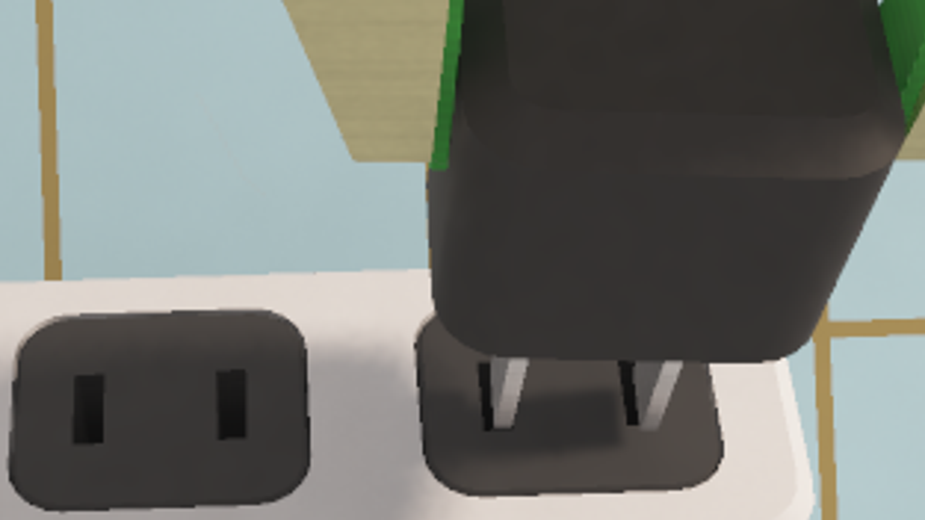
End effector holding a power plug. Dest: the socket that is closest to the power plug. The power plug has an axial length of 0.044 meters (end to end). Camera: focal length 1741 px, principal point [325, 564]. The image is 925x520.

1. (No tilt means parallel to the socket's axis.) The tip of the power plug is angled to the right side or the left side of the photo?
It is angled to the left side.
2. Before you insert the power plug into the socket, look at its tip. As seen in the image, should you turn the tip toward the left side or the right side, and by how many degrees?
The right side, 3 degrees
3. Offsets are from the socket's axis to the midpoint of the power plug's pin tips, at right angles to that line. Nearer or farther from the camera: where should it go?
farther
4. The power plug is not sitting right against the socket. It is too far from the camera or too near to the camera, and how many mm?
Too near to the camera, by 2.3 mm.
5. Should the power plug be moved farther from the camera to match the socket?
Yes
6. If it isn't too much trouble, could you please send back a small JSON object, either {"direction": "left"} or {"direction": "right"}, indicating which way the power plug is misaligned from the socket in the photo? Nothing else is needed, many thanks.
{"direction": "right"}
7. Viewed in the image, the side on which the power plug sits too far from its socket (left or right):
Right
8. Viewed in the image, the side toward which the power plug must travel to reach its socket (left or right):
Left
